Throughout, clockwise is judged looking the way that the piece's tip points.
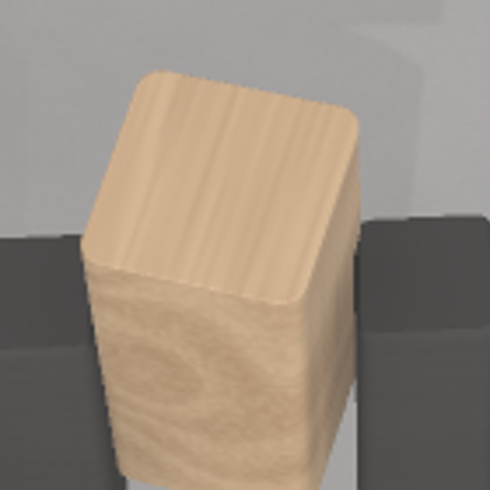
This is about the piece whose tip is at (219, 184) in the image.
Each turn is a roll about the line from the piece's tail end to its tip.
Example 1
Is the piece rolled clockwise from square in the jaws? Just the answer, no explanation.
No
